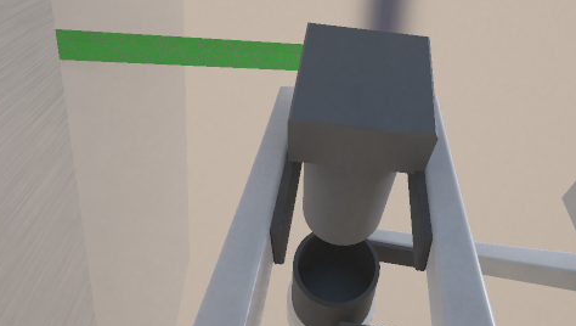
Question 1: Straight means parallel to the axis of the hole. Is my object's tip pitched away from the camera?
Yes.
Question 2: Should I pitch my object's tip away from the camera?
No.
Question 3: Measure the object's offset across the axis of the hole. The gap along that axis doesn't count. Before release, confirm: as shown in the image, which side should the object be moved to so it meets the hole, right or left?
Right
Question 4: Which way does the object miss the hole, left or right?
left
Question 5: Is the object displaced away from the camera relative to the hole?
Yes
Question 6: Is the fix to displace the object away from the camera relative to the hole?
No
